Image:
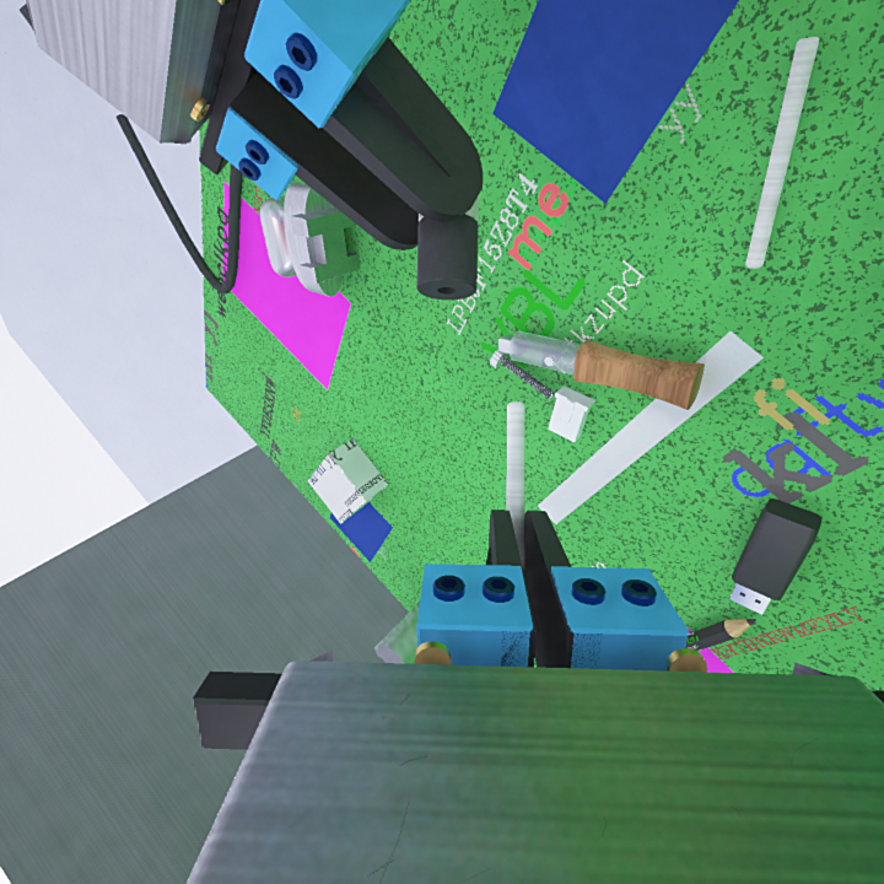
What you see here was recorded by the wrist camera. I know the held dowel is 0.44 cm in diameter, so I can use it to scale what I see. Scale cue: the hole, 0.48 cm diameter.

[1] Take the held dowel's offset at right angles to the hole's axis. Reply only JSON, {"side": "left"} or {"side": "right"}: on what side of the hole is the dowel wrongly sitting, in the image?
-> {"side": "right"}
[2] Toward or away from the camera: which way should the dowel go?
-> Toward the camera
